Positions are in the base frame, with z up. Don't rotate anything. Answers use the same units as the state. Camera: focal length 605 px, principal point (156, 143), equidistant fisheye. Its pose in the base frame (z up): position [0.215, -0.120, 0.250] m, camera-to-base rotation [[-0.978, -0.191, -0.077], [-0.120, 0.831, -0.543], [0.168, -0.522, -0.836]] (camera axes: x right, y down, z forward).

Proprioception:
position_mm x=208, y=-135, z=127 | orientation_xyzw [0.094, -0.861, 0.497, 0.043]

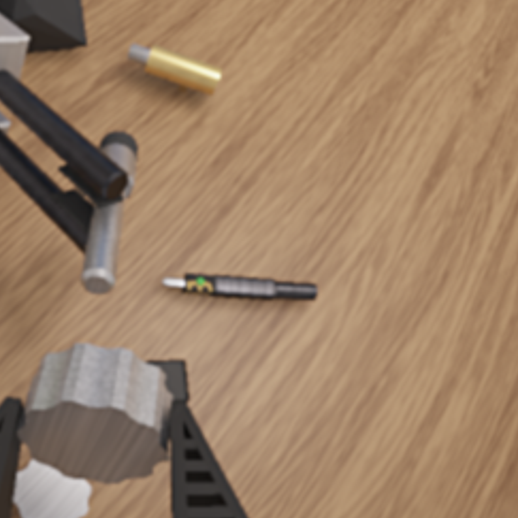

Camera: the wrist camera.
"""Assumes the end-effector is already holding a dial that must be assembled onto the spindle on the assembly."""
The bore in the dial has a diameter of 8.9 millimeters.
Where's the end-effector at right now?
x=208, y=-135, z=127

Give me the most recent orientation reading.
[0.094, -0.861, 0.497, 0.043]

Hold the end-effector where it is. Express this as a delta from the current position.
x=0, y=0, z=0
